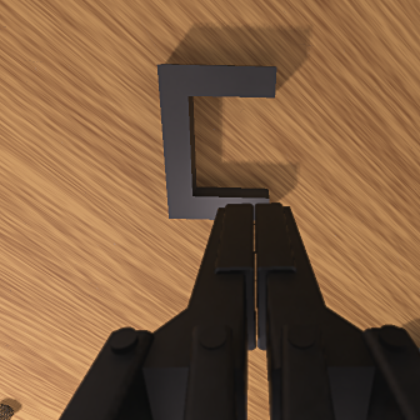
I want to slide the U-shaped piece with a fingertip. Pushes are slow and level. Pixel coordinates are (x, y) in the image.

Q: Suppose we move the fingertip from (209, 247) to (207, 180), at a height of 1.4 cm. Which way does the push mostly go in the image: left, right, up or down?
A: up

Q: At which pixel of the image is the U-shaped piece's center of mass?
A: (206, 146)

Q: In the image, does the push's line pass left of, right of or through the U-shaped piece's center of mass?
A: Through it

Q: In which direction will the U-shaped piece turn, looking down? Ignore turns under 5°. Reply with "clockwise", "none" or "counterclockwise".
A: none
